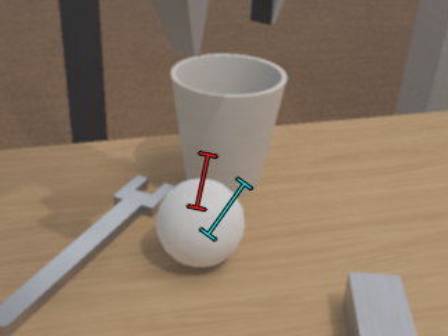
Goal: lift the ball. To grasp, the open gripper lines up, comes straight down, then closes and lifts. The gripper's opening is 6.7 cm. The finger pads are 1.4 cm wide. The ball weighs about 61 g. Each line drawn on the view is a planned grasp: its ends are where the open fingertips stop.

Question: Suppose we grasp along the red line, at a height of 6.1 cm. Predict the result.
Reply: The fingers miss it, and close on air.
